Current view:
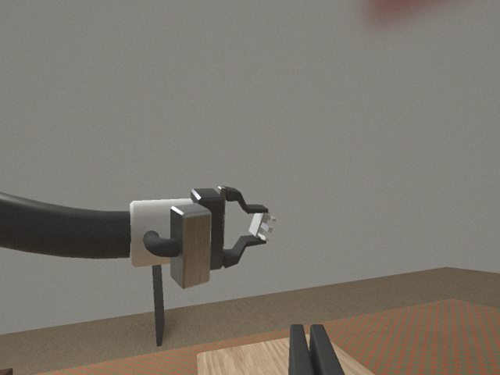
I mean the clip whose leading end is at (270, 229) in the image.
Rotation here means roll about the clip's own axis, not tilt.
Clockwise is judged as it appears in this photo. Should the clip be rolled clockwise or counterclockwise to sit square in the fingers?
Counterclockwise
